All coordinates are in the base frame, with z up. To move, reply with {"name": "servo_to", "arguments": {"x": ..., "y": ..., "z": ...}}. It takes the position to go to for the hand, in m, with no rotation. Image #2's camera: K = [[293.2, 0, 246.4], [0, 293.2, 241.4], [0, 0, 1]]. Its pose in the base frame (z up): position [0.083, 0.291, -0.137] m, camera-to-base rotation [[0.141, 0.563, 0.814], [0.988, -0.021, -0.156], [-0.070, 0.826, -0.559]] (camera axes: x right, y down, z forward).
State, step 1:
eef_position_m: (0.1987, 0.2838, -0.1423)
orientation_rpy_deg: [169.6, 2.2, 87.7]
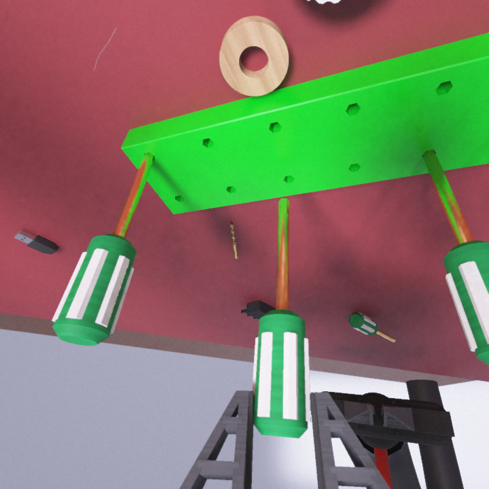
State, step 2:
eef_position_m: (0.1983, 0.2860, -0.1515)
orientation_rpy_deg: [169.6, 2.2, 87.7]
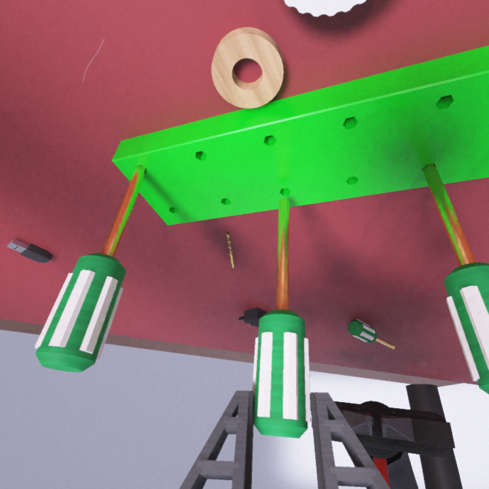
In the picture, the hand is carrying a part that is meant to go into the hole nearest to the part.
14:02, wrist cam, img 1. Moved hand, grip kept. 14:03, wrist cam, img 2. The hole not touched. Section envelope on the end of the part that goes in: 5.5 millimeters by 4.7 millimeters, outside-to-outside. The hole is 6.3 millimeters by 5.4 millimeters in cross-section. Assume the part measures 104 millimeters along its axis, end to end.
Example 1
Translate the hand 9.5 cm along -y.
{"name": "servo_to", "arguments": {"x": 0.1983, "y": 0.1910, "z": -0.1515}}
